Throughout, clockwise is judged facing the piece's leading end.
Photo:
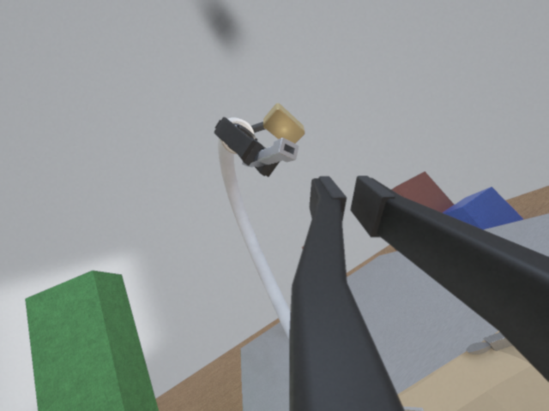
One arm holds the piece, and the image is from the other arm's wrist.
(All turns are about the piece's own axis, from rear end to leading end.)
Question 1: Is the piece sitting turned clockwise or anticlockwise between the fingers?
anticlockwise
